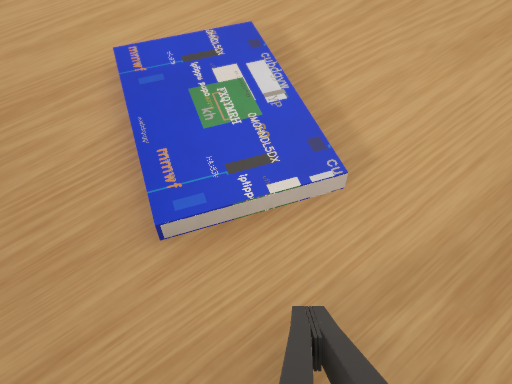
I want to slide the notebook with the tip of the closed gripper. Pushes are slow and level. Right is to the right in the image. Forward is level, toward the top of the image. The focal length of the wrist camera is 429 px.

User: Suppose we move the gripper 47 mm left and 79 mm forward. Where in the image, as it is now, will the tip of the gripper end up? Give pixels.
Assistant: [197, 162]

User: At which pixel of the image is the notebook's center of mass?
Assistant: [214, 109]

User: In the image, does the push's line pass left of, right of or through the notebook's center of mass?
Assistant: Left of it

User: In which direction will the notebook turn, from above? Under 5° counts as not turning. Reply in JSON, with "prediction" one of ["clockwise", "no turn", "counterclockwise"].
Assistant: {"prediction": "clockwise"}
